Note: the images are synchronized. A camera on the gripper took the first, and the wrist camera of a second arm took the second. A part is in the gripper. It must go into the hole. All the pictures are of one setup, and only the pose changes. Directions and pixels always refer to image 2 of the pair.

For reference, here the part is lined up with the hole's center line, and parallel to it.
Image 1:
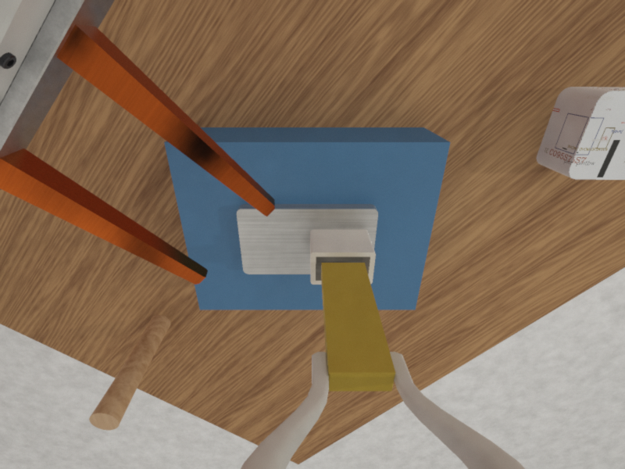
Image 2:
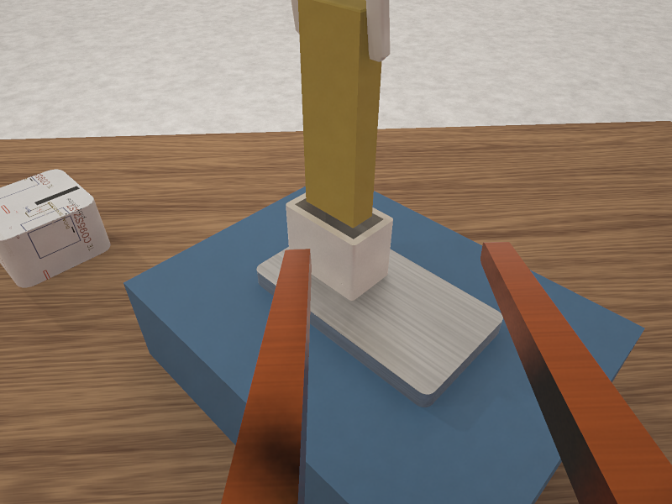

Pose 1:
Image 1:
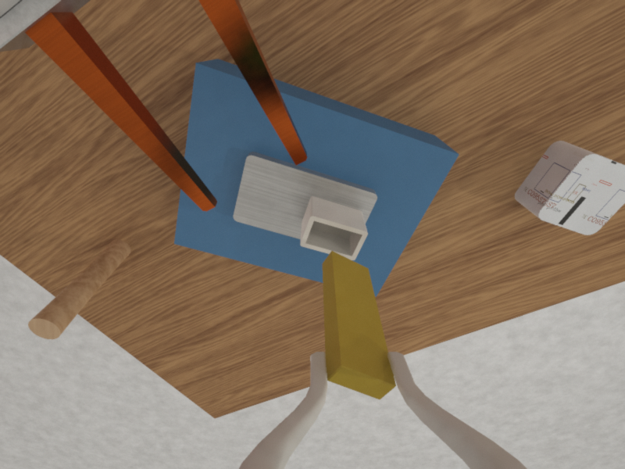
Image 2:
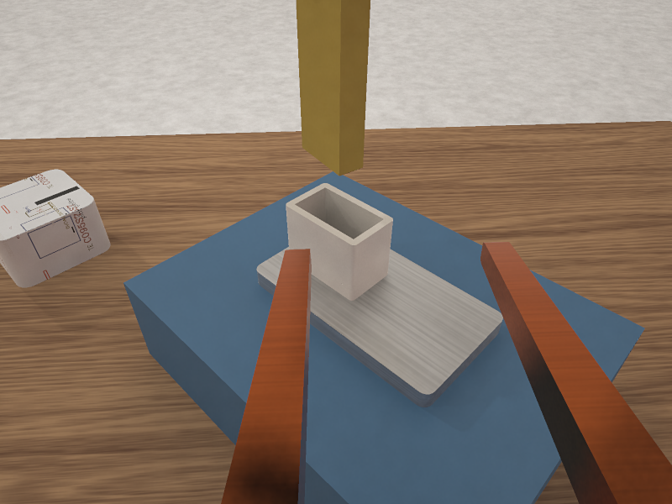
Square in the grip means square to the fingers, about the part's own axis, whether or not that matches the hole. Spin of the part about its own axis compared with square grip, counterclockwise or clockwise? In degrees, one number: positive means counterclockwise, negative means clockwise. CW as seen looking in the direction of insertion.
-29

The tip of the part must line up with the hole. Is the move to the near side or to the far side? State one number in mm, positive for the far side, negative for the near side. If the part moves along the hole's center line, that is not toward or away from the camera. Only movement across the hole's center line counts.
-9.1

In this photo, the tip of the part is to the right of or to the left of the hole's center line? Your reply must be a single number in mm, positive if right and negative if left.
-2.9

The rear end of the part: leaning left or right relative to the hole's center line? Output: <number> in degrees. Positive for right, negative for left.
0

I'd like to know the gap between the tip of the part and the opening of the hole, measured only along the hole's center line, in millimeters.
19.9

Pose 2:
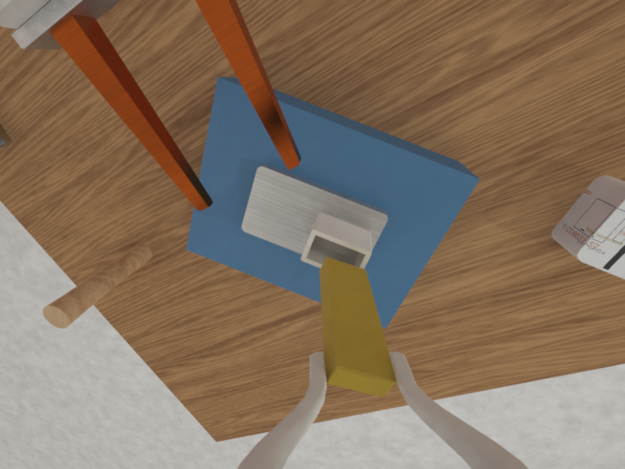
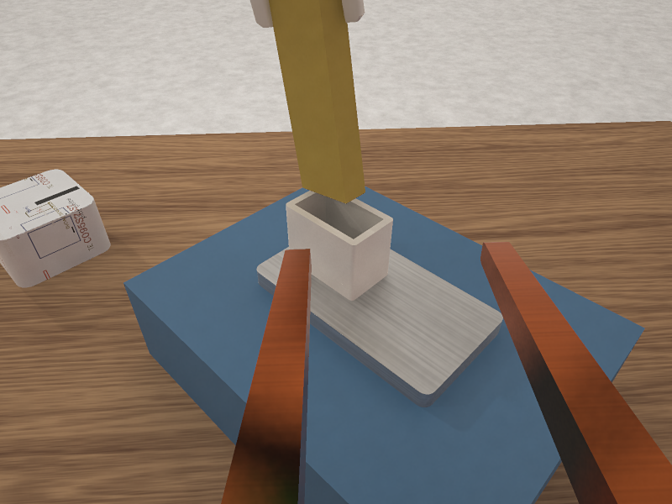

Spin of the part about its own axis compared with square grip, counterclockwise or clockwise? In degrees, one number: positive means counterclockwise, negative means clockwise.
-21

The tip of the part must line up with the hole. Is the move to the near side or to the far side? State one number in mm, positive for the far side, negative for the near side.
-8.1

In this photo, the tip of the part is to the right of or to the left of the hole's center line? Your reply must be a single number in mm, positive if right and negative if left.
-2.2

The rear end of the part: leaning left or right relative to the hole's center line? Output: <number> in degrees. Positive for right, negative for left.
-8

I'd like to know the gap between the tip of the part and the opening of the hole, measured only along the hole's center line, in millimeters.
4.9

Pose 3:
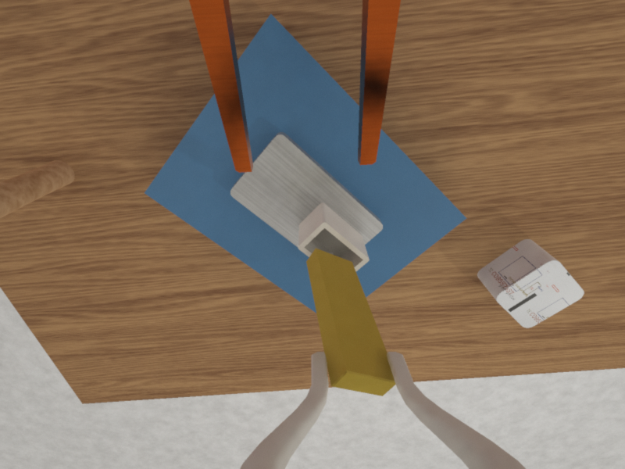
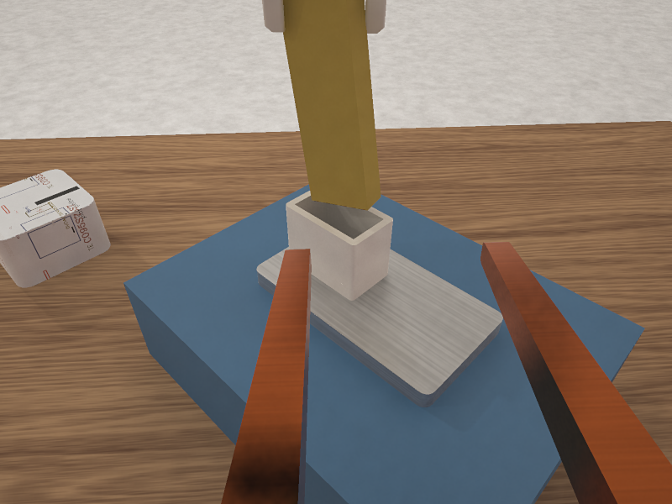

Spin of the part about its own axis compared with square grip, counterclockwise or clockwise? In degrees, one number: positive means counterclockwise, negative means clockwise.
-30

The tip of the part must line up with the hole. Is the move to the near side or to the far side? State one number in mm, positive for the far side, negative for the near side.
-2.9

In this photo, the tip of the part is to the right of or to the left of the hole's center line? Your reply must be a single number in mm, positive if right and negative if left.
3.1

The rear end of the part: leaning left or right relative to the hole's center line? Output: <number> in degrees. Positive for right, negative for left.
-8

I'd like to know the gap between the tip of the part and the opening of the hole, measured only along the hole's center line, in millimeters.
4.0

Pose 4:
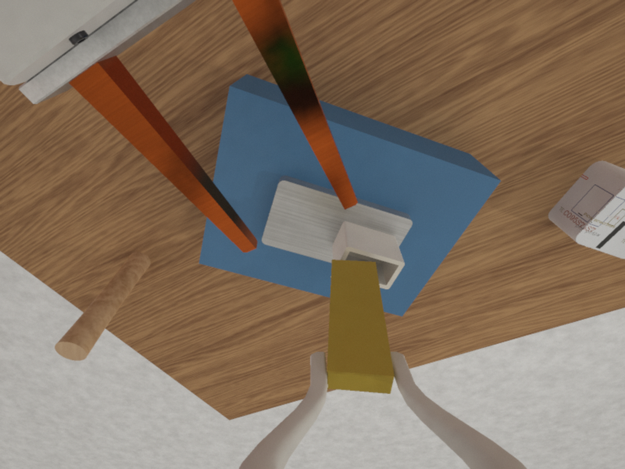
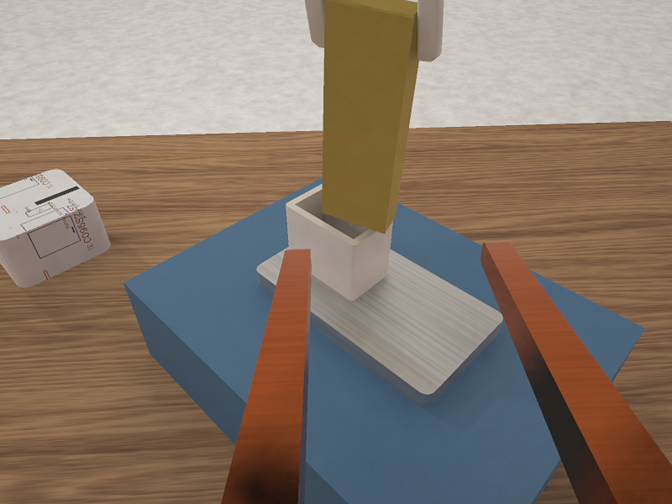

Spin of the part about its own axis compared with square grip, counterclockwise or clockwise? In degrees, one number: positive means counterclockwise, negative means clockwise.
0

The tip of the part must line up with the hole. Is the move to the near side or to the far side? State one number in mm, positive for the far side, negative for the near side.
8.7

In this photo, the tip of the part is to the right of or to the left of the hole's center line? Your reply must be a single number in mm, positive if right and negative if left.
8.2

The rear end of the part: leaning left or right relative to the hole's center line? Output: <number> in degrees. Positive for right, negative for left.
2

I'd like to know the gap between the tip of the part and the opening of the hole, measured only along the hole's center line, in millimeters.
4.5
